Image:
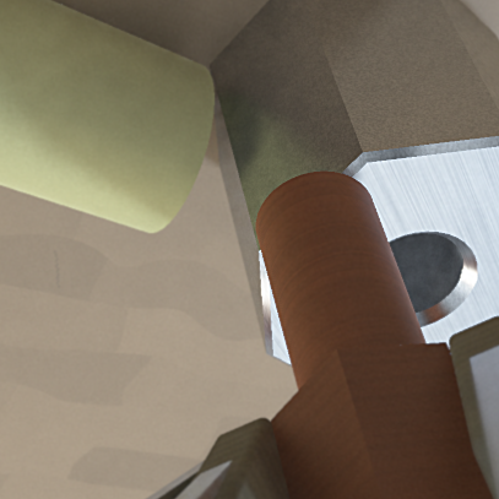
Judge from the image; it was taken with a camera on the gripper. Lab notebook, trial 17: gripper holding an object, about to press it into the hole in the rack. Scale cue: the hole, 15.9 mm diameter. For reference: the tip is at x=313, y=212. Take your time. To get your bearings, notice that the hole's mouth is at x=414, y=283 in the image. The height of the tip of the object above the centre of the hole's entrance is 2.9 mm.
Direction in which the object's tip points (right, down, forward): [-0.25, -0.75, 0.61]
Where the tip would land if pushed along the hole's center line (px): x=308, y=198
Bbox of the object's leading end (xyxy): [267, 174, 358, 248]
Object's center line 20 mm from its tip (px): x=347, y=319
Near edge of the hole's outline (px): x=402, y=245
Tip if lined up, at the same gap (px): x=419, y=296
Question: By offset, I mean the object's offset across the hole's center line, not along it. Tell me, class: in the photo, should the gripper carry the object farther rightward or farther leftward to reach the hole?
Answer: It should carry it farther rightward.
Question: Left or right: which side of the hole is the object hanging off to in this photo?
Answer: left
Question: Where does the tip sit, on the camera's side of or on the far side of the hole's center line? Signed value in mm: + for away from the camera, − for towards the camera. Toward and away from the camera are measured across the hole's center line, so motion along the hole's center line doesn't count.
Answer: -21.4
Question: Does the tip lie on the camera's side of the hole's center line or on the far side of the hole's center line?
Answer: Camera's side
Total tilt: 0°
